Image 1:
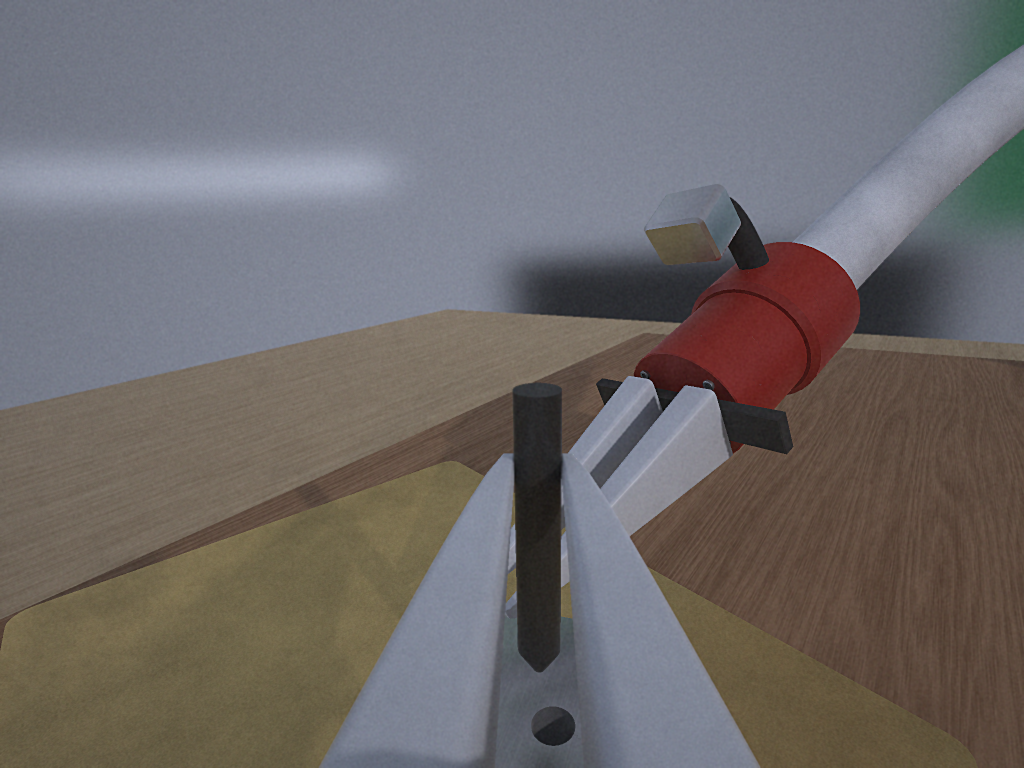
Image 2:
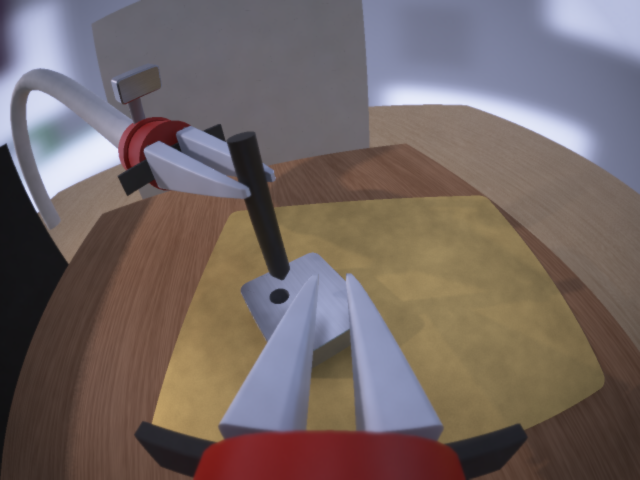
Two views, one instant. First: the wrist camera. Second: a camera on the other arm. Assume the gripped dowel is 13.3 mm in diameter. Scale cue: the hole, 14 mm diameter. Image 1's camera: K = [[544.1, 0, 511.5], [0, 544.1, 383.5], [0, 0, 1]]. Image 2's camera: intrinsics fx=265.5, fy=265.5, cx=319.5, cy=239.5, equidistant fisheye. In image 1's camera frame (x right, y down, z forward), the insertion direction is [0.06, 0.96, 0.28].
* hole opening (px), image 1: (553, 725)
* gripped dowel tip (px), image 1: (539, 667)
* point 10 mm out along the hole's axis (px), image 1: (551, 700)
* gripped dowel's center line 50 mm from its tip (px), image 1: (538, 527)
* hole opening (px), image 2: (279, 296)
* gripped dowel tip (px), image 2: (282, 278)
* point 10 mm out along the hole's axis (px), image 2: (276, 286)
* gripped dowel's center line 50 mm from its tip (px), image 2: (262, 213)
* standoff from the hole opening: 18.1 mm
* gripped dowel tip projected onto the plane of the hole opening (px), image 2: (287, 296)
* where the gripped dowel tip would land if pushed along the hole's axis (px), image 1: (541, 713)
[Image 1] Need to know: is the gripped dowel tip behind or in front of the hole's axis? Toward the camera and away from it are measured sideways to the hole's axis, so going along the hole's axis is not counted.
behind
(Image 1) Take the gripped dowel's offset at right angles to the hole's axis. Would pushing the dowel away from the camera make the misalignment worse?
Yes
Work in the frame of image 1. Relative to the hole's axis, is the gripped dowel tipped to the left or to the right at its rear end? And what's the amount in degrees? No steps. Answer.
right, 2°
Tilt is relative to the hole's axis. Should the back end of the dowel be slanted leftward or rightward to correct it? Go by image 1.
It should be slanted leftward.
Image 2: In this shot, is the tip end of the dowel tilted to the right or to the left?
It's tilted to the right.
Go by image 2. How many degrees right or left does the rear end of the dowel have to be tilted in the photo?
2° right.
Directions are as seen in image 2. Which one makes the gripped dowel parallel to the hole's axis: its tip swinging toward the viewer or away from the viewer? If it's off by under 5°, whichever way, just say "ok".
ok
